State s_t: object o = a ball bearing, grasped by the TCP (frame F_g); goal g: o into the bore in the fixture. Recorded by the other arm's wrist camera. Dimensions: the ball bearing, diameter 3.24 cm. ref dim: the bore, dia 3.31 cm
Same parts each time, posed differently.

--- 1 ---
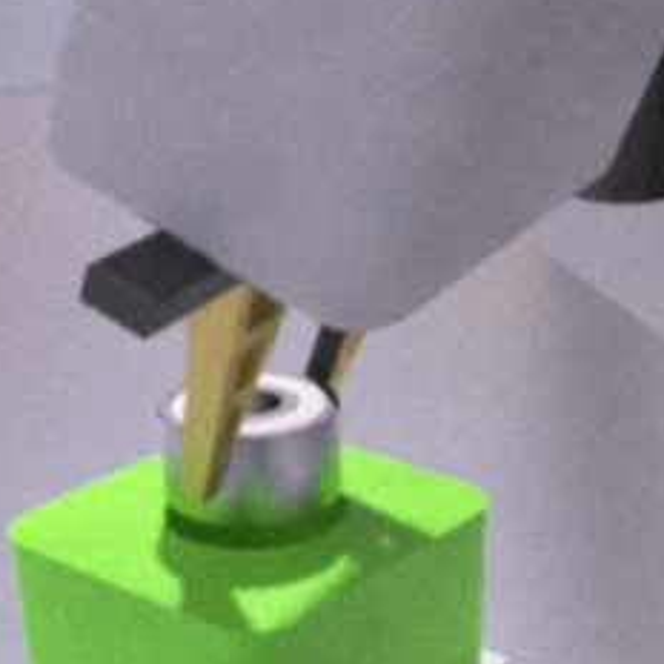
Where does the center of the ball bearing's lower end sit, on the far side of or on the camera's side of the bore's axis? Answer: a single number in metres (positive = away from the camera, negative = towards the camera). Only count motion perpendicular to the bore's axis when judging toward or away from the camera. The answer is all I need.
-0.0003
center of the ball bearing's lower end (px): [253, 486]
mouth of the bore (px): [254, 507]
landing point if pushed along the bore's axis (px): [254, 507]

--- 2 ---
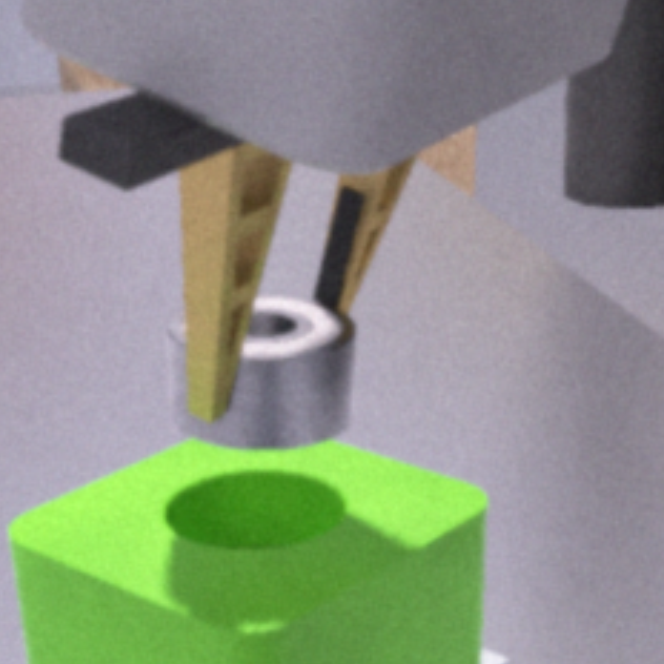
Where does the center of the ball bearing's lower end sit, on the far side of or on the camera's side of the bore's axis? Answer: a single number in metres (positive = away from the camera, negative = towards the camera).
-0.0004
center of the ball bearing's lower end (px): [262, 412]
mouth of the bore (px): [254, 507]
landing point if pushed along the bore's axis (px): [266, 507]
